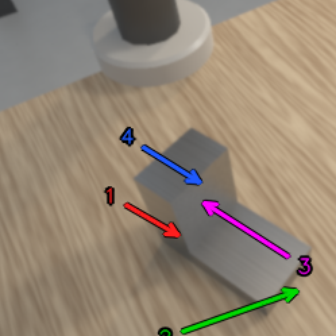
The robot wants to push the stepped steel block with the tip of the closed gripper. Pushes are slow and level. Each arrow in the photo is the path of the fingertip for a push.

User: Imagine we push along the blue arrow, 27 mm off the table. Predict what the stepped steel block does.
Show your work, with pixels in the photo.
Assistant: The push goes from [143, 147] to [199, 181].
In the photo, it goes mostly right.
The center of mass is at [210, 216]. Projected to the push's height, it's at [209, 210].
The push's line passes above the center of mass.
Pushing right, above the center of mass, turns it clockwise.
Answer: It slides, and turns clockwise by about 15° (seen from above).
